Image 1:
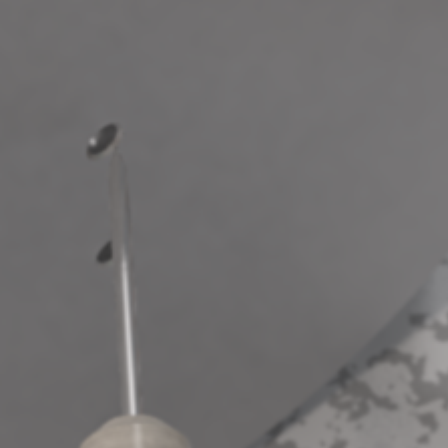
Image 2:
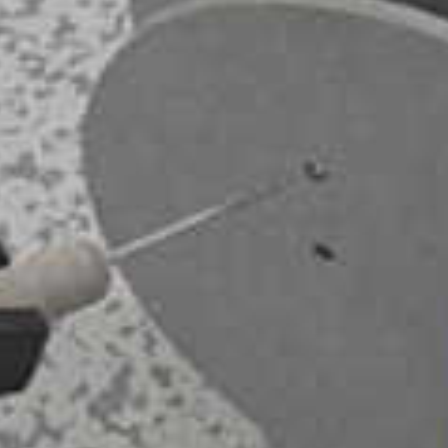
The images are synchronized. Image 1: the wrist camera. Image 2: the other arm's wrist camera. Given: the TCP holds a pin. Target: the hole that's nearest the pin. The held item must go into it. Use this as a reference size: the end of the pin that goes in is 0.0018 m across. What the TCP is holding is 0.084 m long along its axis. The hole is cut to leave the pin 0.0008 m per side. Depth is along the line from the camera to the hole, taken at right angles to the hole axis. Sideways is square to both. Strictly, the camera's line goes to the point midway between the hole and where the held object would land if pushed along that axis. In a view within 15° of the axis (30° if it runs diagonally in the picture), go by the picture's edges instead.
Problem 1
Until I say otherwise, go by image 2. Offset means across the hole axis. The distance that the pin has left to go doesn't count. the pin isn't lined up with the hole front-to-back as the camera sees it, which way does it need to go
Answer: back, away from the camera
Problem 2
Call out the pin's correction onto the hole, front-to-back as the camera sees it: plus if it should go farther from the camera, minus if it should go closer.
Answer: +2 mm
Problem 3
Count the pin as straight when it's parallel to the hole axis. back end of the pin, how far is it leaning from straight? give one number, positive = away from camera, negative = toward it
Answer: +18°
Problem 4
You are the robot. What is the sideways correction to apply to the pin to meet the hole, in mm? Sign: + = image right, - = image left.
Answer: +2 mm
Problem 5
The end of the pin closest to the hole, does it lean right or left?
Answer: It leans right.
